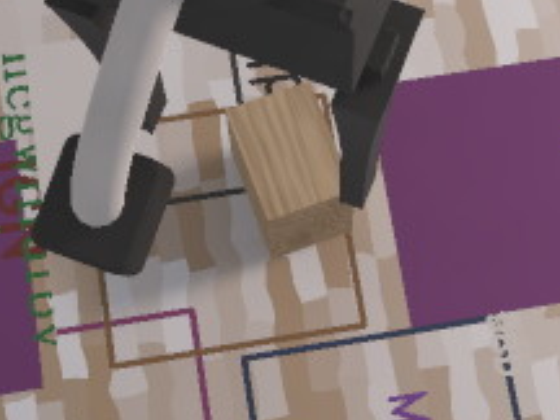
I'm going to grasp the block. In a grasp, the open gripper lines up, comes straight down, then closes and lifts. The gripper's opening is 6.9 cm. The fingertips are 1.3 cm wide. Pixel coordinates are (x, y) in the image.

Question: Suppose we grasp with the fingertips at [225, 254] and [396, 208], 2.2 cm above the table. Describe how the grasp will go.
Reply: It's held firmly, and lifts cleanly.
